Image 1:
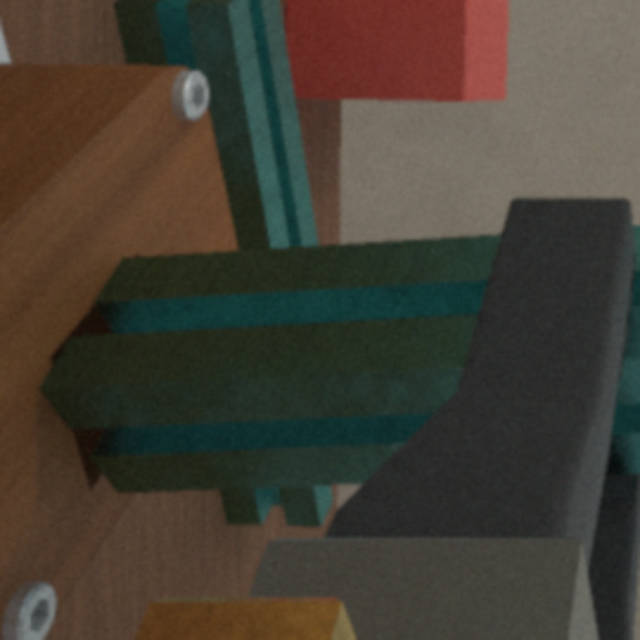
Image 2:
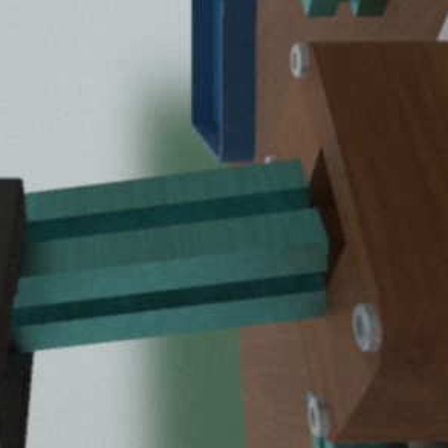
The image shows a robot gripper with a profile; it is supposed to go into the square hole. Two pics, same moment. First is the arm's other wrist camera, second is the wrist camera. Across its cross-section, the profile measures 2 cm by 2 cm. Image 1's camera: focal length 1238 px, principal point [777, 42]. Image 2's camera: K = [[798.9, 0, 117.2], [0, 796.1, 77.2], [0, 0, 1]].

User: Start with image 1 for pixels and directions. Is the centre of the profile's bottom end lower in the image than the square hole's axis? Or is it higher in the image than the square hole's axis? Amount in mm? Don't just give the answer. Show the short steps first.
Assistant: Tip at [119, 373], square hole at [114, 368]
Gap along the axis ≈ 1.9 mm
Pushed straight in, it lands at [104, 373]
Its miss has a component of 5.4 px down in the image
Scale that way ≈ 8.45 px/mm
Offset = 5.4 / 8.45 = 0.6 mm
Final answer: 0.6 mm lower
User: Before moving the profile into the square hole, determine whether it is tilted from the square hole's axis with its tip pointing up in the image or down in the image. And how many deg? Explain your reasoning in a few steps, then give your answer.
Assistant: Tip at [119, 373]
50 mm back along its center line: [512, 353]
If it were straight, that would be at [524, 383]
The difference has a component of 29.3 px up in the image
At about 8.61 px/mm, that's 29.3 / 8.61 = 3.4 mm
Its tail end leans asin(3.4 / 50) = 4° that way, so its tip points down in the image
Final answer: 4° down
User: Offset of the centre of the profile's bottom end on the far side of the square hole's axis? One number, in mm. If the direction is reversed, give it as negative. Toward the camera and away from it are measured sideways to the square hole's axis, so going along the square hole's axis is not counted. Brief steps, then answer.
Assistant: Image 1: tip at [119, 373], square hole at [114, 368]
Image 2: tip at [312, 236], square hole at [321, 223]
Let g be the gap along the axis, d the offset away from image 1's camera, and s the offset downward in image 1
s ≈ 0.6 mm
In image 1 it looks 0.6 mm out along the axis: 0.88 g + 0.47 d = 0.6
In image 2 it looks 2.3 mm across the axis (down is positive): -0.99 d + 0.15 s = 2.3
Solving: g = 1.9 mm, d = -2.2 mm
Final answer: -2.2
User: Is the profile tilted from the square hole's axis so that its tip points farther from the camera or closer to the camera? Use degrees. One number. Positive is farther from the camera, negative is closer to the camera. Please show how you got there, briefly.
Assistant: If it were straight, the profile would be seen about 62° from end-on
It's seen about 56° from end-on
Its tail end leans 62 - 56 = 6° closer to the camera, so its tip points farther from the camera
Final answer: 6
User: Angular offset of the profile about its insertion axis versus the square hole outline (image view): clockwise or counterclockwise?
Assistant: counterclockwise
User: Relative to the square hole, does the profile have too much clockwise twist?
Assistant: No.
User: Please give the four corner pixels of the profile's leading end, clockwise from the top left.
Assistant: [122, 257], [187, 361], [117, 493], [38, 388]
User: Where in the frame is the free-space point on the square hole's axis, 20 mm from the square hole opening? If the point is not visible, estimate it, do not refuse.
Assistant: [273, 372]
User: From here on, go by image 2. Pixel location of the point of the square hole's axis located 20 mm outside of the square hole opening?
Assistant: [210, 225]
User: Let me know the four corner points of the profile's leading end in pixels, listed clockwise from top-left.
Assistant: [299, 158], [328, 240], [325, 317], [299, 233]
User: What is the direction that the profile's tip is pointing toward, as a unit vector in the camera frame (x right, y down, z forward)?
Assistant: [0.99, -0.13, -0.04]
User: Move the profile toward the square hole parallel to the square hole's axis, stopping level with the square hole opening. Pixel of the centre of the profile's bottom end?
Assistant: [322, 236]
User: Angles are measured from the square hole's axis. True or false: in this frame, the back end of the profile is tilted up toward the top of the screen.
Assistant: False
